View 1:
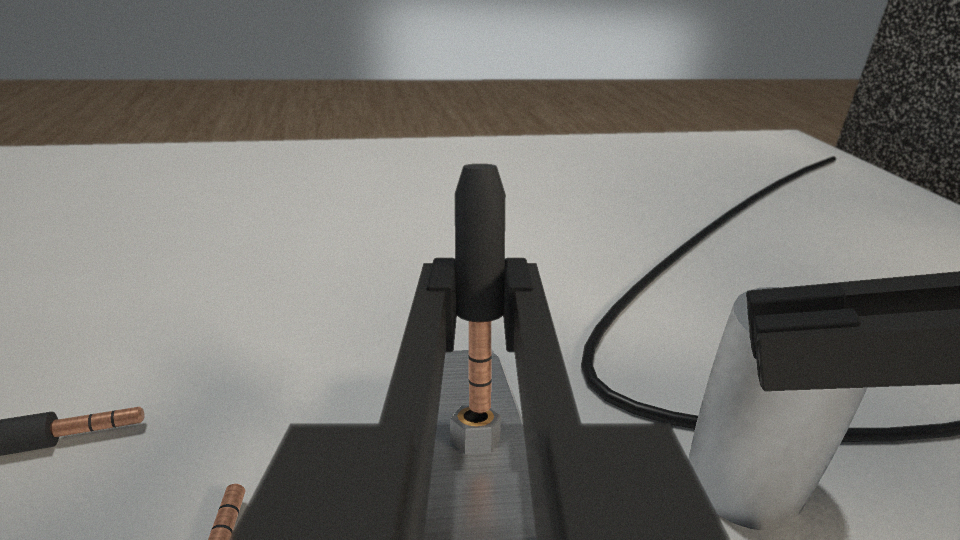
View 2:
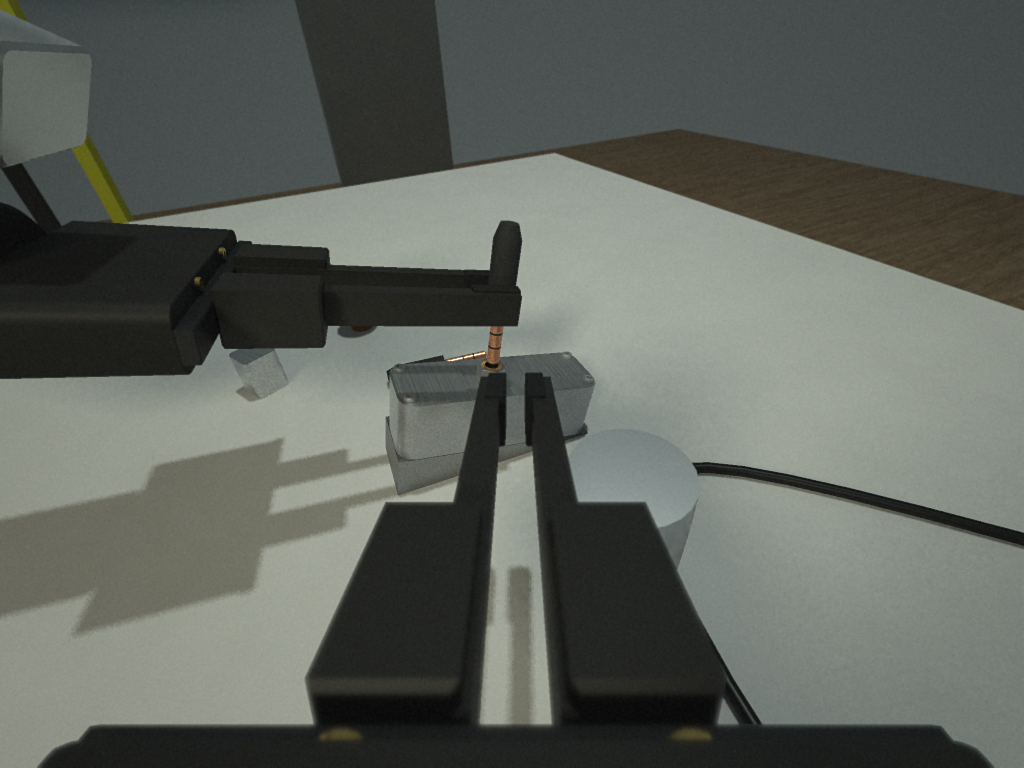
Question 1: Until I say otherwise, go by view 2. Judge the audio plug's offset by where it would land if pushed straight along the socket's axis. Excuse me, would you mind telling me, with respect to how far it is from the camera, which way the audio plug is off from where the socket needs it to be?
Too near the camera
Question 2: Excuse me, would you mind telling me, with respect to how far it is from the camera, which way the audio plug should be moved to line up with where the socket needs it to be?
Farther from the camera
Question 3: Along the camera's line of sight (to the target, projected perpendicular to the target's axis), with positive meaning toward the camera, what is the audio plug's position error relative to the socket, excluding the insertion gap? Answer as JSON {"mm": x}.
{"mm": 1}
